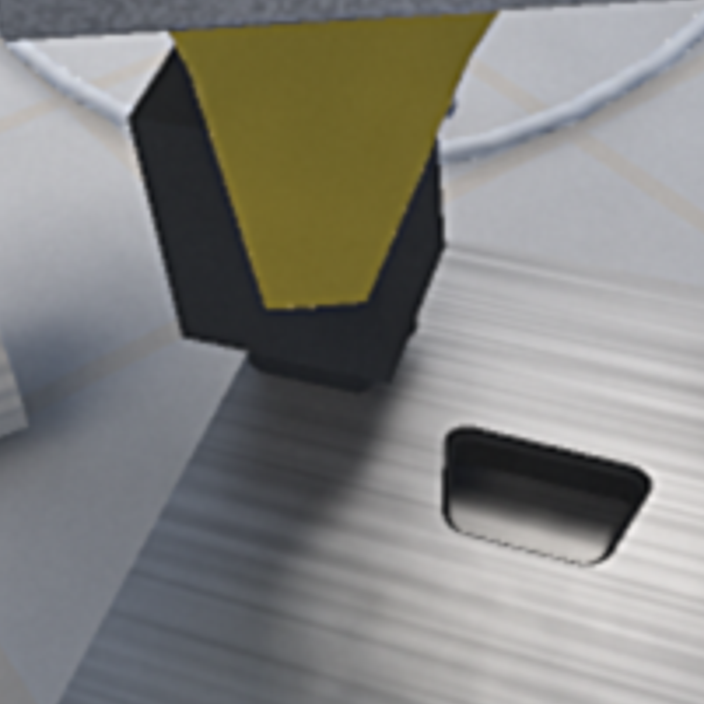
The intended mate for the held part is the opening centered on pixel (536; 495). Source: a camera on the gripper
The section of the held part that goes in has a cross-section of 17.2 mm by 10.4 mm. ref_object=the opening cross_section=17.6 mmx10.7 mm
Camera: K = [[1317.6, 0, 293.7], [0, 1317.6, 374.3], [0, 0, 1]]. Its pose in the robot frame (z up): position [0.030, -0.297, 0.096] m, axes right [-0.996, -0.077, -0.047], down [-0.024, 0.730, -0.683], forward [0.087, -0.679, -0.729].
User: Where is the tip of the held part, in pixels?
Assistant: (324, 345)
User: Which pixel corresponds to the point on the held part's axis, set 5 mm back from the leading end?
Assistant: (319, 312)
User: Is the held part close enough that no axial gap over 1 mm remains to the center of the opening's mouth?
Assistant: Yes
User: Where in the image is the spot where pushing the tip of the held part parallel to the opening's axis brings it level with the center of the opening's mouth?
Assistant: (324, 351)
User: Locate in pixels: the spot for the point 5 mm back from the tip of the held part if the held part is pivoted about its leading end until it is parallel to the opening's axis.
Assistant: (322, 309)
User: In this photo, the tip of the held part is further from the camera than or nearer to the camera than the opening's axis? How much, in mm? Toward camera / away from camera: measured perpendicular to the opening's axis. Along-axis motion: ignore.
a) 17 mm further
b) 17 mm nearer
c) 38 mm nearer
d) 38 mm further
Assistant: a
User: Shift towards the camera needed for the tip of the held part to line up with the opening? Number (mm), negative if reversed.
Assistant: +17
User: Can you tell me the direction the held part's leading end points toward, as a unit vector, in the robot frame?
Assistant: [-0.07, -0.08, -0.99]
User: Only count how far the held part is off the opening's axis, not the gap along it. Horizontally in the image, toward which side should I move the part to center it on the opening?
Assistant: The right.
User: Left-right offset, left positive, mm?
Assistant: 21 mm
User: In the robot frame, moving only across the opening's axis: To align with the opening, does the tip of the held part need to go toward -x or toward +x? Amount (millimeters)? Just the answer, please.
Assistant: -x, 20 mm
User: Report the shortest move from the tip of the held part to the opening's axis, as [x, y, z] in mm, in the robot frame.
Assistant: [-20.2, 17.4, 0.0]
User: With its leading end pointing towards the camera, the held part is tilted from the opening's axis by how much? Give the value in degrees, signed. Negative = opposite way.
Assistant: -5
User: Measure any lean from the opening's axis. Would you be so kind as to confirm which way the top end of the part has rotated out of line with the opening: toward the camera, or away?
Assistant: Toward
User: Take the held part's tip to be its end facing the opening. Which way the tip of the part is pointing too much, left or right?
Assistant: It points too much to the right.
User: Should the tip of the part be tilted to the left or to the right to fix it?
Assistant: The tip should be tilted to the left.
